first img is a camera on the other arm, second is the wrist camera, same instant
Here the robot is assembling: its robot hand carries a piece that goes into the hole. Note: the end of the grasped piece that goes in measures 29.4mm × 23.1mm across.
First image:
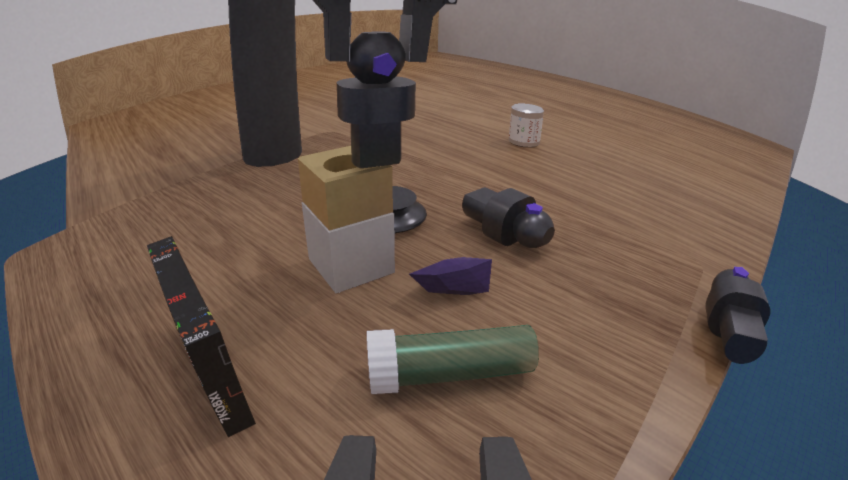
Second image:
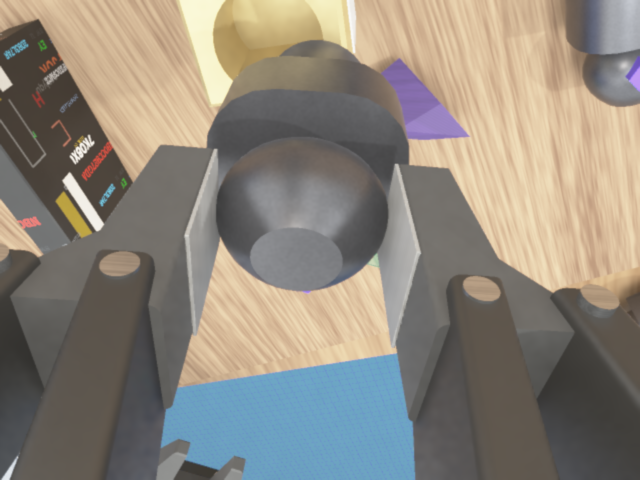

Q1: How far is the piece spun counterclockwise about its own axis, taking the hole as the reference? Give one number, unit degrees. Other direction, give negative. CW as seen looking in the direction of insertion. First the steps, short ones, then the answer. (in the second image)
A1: Across its leading end, its midline runs from [269, 88] to [366, 94]
Matched to the hole, that would run from [270, 97] to [366, 84]
So it's rolled about 12° clockwise
So: -12
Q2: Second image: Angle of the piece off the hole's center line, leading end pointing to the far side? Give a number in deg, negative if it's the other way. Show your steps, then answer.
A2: Leading end at [317, 91]
50 mm back along its center line: [306, 181]
If it were straight, that would be at [302, 183]
The difference has a component of 2.9 px to the near side
At about 4.07 px/mm, that's 2.9 / 4.07 = 0.7 mm
Its tail end leans asin(0.7 / 50) = 1° that way, so its leading end points to the far side
So: +1
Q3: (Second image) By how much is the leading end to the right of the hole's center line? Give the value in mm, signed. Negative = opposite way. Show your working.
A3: Leading end at [317, 91], hole at [268, 43]
Gap along the axis ≈ 3.1 mm
Pushed straight in, it lands at [318, 87]
Its miss has a component of 60.2 px right
Scale that way ≈ 3.56 px/mm
Offset = 60.2 / 3.56 = 16.9 mm
So: +16.9
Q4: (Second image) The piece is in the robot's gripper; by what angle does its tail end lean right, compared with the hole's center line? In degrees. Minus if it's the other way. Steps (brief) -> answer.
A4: Leading end at [317, 91]
50 mm back along its center line: [306, 181]
If it were straight, that would be at [302, 183]
The difference has a component of 2.7 px right
At about 4.75 px/mm, that's 2.7 / 4.75 = 0.6 mm
Its tail end leans asin(0.6 / 50) = 1° that way, so its leading end points left
So: +1
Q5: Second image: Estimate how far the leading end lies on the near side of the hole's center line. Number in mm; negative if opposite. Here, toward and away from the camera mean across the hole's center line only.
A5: -7.2
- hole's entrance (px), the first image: [348, 163]
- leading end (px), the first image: [376, 161]
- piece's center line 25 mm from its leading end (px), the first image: [375, 121]
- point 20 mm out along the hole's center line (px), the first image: [346, 132]
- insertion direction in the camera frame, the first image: [-0.02, 0.85, 0.52]
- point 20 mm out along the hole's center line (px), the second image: [256, 69]
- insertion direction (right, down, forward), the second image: [0.06, -0.62, 0.78]
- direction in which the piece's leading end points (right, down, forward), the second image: [0.04, -0.62, 0.79]
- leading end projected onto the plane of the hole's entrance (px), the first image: [376, 166]
